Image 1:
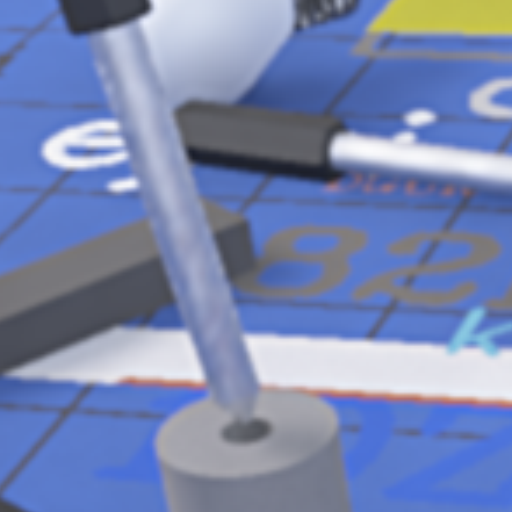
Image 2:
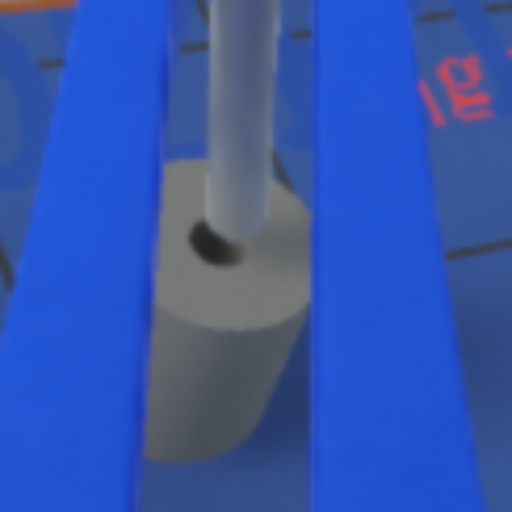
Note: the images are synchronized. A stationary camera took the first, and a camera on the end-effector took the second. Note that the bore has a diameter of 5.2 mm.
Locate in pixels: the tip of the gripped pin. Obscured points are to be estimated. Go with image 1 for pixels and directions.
(245, 420)
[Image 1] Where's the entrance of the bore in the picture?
(246, 430)
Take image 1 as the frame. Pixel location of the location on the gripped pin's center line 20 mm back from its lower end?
(177, 218)
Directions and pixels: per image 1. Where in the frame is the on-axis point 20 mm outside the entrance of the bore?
(210, 236)
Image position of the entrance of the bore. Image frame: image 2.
(220, 242)
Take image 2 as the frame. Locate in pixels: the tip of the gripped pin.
(235, 238)
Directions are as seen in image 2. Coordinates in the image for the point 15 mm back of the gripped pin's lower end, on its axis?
(240, 115)
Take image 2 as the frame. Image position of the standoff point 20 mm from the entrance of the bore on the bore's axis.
(280, 83)
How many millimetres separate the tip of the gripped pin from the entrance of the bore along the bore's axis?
1.7 mm
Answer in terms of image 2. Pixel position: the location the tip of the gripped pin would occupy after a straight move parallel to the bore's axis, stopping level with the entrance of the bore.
(230, 251)
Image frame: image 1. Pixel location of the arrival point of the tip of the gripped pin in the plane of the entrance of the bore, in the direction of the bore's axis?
(248, 436)
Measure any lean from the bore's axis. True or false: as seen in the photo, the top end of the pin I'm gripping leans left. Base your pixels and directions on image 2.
True
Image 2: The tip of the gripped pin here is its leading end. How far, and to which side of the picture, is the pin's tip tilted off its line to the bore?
12° to the right
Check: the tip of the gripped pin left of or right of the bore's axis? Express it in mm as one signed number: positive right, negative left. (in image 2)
1.1
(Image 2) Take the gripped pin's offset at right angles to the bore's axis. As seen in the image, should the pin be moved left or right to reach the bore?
Left
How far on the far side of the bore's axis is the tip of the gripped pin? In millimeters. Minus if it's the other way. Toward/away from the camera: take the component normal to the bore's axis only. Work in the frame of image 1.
-1.2
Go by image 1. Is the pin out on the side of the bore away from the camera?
No
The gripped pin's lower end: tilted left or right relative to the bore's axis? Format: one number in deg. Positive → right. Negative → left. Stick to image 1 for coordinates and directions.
8
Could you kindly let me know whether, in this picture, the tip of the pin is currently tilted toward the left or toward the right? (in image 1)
The tip is tilted toward the right.
